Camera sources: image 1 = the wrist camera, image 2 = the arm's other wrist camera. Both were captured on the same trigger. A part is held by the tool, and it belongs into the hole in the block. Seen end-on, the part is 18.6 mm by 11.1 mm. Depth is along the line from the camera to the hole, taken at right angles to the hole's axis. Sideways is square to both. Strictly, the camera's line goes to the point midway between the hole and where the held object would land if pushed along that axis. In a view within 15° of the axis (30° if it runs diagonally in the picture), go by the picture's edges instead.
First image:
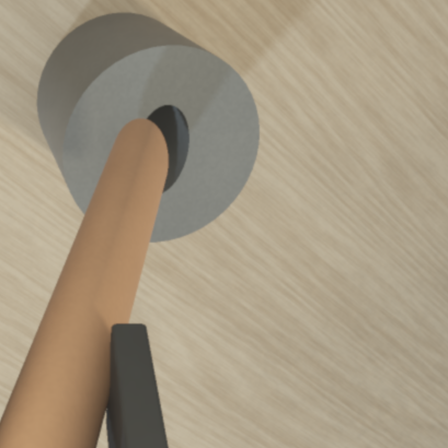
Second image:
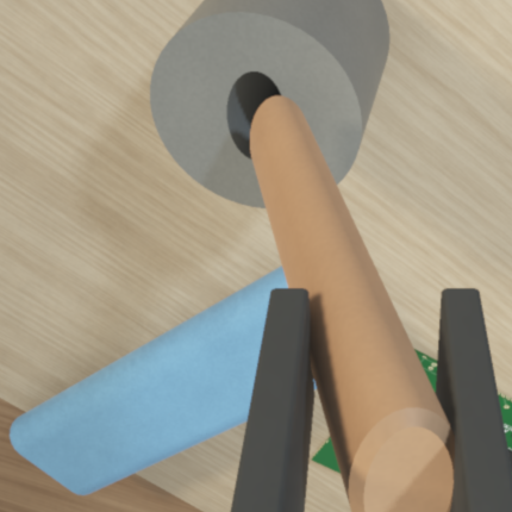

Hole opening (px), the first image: (160, 151)
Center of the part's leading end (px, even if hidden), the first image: (140, 161)
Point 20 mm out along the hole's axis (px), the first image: (190, 185)
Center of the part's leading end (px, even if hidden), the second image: (279, 142)
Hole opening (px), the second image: (256, 117)
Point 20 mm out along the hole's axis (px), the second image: (226, 172)
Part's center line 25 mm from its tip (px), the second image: (301, 202)
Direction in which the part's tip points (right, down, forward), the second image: [-0.24, -0.51, 0.83]
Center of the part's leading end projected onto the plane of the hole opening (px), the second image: (288, 123)
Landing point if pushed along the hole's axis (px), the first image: (131, 149)
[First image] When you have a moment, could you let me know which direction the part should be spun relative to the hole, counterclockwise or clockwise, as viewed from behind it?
Clockwise
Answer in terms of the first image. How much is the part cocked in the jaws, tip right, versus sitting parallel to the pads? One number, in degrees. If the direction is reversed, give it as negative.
14
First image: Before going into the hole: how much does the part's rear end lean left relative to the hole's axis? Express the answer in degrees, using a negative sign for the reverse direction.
22
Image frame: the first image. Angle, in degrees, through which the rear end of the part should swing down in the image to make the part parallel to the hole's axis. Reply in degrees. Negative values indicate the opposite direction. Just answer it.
-7
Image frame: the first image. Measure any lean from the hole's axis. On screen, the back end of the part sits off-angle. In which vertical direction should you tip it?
Up
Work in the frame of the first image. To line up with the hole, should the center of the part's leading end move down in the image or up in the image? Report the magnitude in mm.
Down, 0.7 mm
